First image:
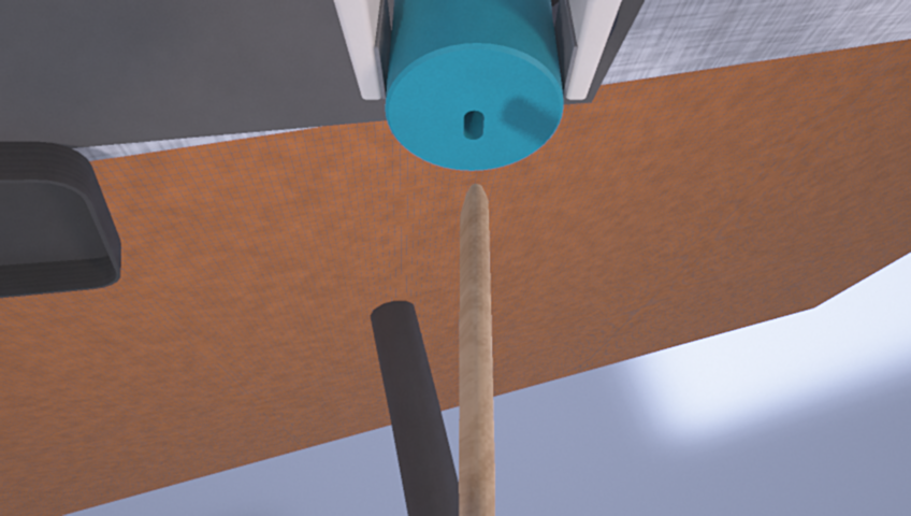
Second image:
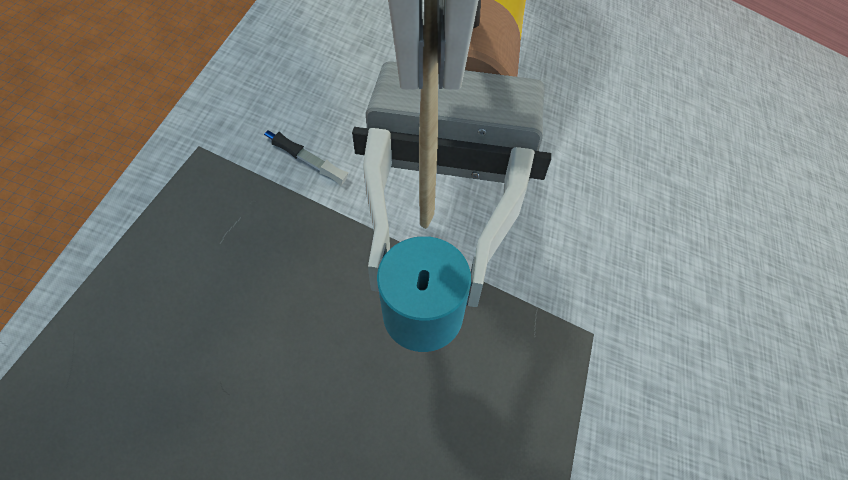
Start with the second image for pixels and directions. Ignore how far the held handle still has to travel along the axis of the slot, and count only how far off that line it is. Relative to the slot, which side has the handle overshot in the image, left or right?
Right

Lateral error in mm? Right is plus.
0.9 mm

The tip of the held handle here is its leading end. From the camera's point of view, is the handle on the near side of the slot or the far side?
The far side.

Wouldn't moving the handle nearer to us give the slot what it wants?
Yes

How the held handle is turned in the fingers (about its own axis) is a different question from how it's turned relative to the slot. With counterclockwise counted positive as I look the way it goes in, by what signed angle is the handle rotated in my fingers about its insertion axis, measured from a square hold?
-25°

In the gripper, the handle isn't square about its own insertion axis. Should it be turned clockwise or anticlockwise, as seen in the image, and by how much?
anticlockwise, 25°

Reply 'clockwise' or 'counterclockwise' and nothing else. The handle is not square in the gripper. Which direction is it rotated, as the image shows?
clockwise

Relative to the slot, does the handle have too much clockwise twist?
Yes.
